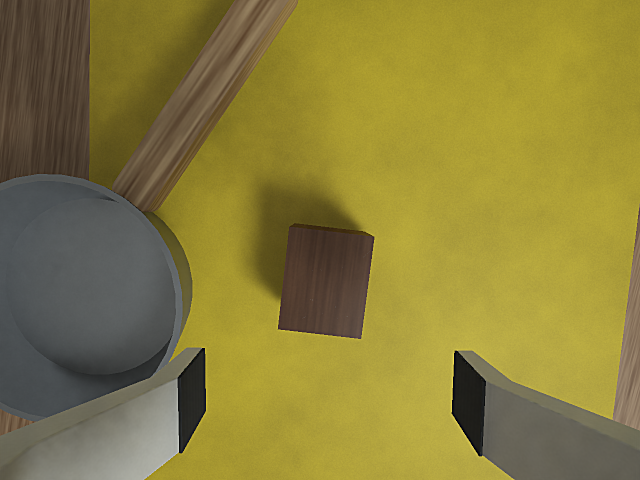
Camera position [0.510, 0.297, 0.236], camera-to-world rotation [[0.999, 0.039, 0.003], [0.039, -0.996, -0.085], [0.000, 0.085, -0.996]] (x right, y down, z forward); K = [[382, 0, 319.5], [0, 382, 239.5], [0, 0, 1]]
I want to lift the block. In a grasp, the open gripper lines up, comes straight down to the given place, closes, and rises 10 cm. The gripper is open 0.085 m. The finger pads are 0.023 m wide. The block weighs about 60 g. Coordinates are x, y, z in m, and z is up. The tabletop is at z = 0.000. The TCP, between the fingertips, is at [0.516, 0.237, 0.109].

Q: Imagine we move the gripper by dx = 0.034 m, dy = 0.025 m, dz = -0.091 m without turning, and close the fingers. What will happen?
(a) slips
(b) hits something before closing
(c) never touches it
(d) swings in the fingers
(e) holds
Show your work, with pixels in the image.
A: Open fingertips: [312, 268] and [459, 270]
Their height above the table: 0.018 m
Way in: a finger hits the block at [309, 297].
Answer: b

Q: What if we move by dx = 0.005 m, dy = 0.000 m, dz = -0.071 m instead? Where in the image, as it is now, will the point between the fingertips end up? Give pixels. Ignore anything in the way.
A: [336, 320]

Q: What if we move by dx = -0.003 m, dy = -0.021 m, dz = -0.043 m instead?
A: [318, 381]

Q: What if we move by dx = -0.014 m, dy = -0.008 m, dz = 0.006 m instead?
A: [287, 409]

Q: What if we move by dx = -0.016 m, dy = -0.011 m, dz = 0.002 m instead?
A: [281, 412]

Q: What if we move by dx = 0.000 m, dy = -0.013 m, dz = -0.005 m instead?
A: [327, 407]

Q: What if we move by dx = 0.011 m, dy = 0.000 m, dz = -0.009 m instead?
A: [358, 371]
